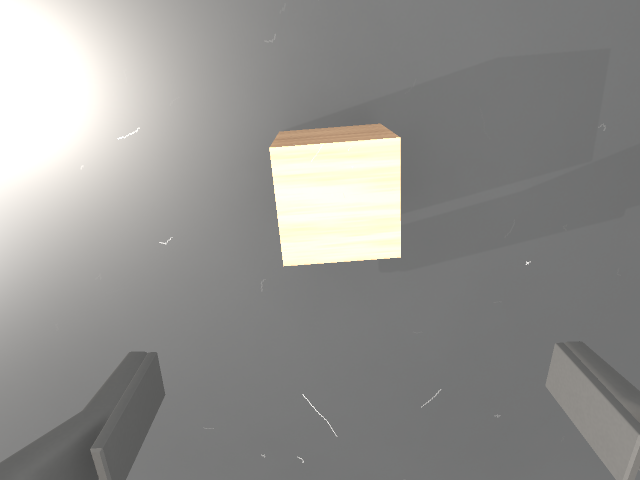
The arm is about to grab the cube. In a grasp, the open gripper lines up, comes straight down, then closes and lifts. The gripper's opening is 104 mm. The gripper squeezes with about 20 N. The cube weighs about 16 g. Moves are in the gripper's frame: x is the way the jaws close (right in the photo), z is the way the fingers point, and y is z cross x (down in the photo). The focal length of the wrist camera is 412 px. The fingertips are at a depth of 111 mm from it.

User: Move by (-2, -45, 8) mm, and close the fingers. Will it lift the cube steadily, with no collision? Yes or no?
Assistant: Yes

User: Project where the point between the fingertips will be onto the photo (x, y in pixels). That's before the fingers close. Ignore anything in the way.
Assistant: (348, 200)
